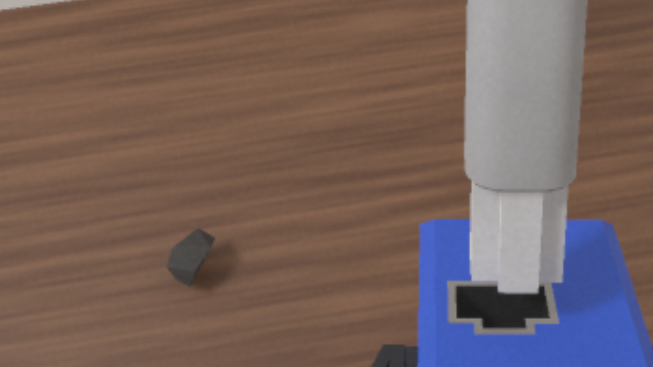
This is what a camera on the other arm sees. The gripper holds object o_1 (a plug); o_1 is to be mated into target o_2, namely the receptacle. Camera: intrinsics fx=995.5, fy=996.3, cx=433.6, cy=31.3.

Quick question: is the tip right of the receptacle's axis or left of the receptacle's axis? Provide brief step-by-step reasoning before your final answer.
Tip at [514, 269], receptacle at [501, 301]
Gap along the axis ≈ 6.8 mm
Pushed straight in, it lands at [512, 312]
Its miss has a component of 11.8 px right
Scale that way ≈ 7.46 px/mm
Offset = 11.8 / 7.46 = 1.6 mm
Final answer: Right
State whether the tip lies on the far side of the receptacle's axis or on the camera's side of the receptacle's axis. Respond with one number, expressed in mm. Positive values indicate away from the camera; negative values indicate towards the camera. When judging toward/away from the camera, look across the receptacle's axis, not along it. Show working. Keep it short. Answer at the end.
Tip at [514, 269], receptacle at [501, 301]
Gap along the axis ≈ 6.8 mm
Pushed straight in, it lands at [512, 312]
Its miss has a component of 9.7 px towards the camera
Scale that way ≈ 4.52 px/mm
Offset = 9.7 / 4.52 = 2.1 mm
Final answer: -2.1
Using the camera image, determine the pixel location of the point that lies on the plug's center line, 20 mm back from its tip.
[520, 131]
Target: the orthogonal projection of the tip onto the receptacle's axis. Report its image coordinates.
[503, 259]
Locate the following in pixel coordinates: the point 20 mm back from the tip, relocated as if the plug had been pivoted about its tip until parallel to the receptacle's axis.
[520, 131]
